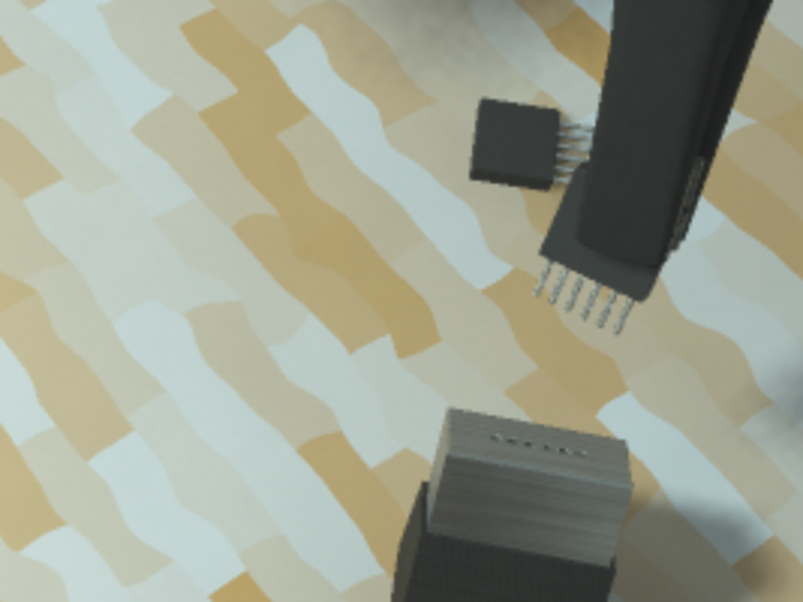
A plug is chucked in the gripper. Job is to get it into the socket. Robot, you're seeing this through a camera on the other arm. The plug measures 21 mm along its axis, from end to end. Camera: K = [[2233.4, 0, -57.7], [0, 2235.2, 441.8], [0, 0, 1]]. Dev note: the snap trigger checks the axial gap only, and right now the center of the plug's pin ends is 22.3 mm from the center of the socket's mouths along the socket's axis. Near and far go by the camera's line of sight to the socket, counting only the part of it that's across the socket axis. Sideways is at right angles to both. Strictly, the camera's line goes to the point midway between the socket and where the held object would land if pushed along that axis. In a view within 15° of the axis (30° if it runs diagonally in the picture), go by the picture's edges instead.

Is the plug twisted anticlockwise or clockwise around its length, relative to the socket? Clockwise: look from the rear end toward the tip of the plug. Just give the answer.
Clockwise
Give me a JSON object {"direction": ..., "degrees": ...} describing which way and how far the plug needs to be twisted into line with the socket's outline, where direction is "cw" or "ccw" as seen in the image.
{"direction": "ccw", "degrees": 21.0}
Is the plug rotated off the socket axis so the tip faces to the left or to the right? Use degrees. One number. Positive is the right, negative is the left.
-8.1
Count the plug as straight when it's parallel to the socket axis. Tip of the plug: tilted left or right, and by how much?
Left by 8.1°
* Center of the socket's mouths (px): [538, 445]
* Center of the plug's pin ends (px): [575, 314]
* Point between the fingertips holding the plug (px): [628, 243]
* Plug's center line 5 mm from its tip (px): [588, 285]
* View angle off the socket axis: 62.5 deg
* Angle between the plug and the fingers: 8.1 deg
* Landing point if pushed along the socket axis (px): [539, 446]
